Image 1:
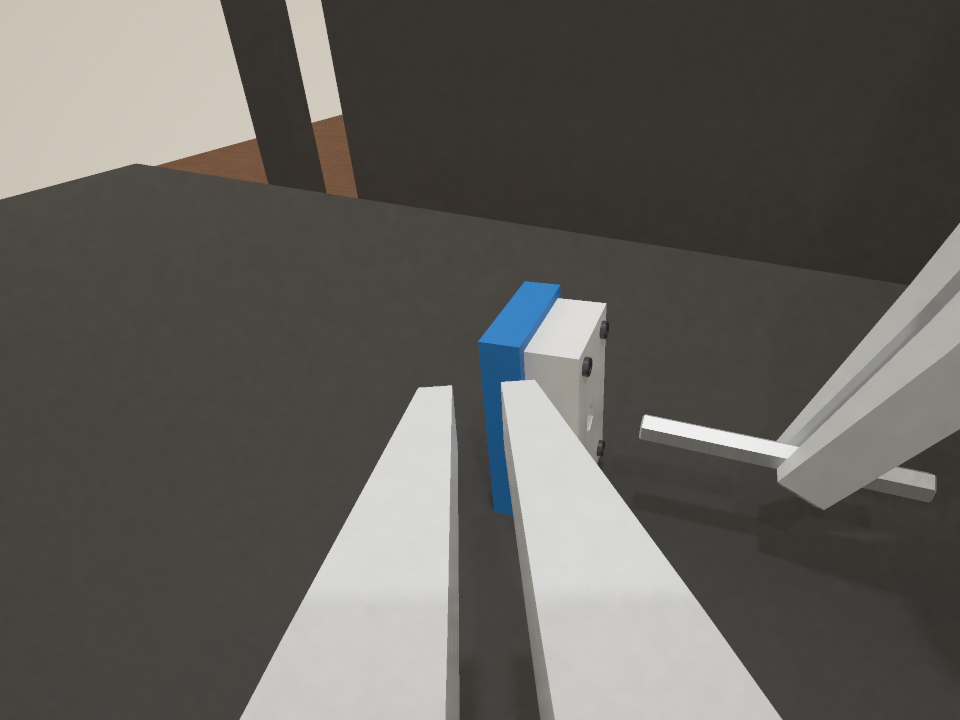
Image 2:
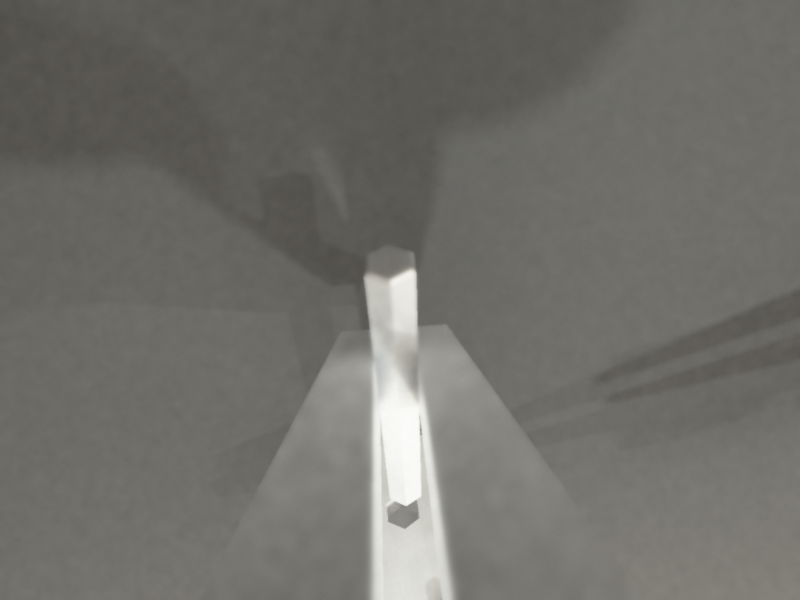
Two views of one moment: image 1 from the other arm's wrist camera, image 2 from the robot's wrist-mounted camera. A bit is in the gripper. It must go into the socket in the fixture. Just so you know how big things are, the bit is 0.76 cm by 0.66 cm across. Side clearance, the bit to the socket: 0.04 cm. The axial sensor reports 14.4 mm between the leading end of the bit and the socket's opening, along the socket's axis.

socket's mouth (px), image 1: (590, 417)
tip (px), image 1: (641, 426)
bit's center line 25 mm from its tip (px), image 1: (738, 446)
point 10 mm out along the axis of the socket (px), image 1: (625, 423)
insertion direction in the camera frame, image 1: [-0.92, -0.14, 0.36]
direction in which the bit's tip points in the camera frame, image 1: [-0.93, -0.18, 0.33]
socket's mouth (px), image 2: (402, 510)
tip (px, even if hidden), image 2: (404, 489)
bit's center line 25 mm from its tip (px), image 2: (400, 430)
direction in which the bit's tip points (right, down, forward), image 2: [0.04, 0.67, 0.74]
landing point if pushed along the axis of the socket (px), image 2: (406, 513)
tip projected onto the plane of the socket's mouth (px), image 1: (589, 417)
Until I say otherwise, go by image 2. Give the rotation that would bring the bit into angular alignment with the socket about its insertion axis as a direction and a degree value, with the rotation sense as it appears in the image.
anticlockwise 3 deg
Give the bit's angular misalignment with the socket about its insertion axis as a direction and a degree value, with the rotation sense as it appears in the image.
clockwise 3 deg
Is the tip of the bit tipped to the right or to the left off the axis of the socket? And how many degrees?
1 deg right
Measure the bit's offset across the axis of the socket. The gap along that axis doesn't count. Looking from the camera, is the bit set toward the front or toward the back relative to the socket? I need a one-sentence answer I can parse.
It is set toward the front.
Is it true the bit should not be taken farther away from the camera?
No
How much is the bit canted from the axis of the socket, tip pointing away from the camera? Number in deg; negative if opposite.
-3
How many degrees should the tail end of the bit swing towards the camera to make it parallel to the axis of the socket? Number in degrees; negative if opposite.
+3
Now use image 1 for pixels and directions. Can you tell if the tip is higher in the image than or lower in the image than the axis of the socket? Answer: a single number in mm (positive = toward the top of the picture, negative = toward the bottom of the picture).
+0.1
